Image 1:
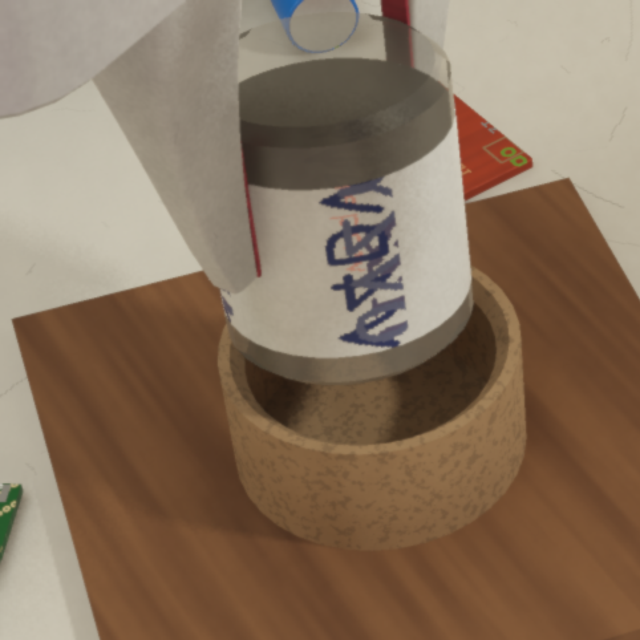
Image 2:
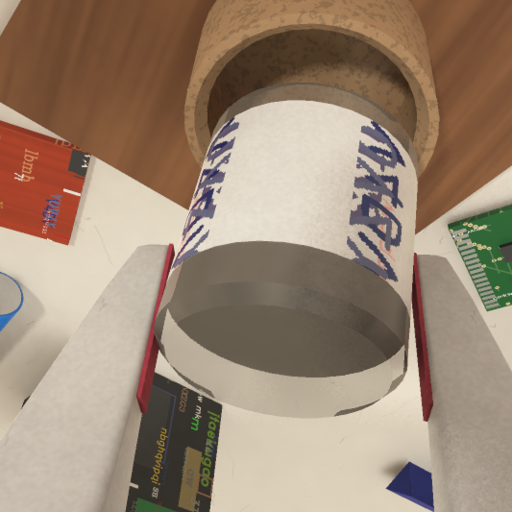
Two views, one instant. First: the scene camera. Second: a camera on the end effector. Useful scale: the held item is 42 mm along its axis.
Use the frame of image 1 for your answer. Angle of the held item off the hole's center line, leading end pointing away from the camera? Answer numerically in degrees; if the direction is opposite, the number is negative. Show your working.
If it were straight, the held item would be seen about 47° from end-on
It's seen about 56° from end-on
Its rear end leans 56 - 47 = 9° away from the camera, so its leading end points toward the camera
So: -9

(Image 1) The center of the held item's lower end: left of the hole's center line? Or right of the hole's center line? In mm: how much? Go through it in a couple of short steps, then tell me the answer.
Leading end at [351, 319], hole at [369, 344]
Gap along the axis ≈ 4.5 mm
Pushed straight in, it lands at [354, 341]
Its miss has a component of 14.7 px left
Scale that way ≈ 6.76 px/mm
Offset = 14.7 / 6.76 = 2.2 mm
So: left, 2.2 mm

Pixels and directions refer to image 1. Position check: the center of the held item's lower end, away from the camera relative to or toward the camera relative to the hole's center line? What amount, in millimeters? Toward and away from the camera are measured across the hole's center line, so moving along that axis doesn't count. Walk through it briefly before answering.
Image 1: leading end at [351, 319], hole at [369, 344]
Image 2: leading end at [315, 158], hole at [312, 132]
Let g be the gap along the axis, d the offset away from image 1's camera, and s the offset to the right in image 1
s ≈ -2.2 mm
In image 1 it looks 3.9 mm out along the axis: 0.73 g + 0.69 d = 3.9
In image 2 it looks 0.7 mm across the axis (right is positive): -0.77 d - 0.63 s = 0.7
Solving: g = 4.5 mm, d = 0.9 mm
So: away, 0.9 mm
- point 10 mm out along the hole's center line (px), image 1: [363, 294]
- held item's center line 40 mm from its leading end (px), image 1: [318, 79]
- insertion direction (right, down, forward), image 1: [0.03, 0.70, 0.71]
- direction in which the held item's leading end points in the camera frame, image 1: [0.06, 0.80, 0.60]
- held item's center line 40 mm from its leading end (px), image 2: [280, 357]
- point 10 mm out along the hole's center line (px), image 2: [311, 169]
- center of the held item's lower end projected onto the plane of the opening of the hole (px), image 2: [315, 142]
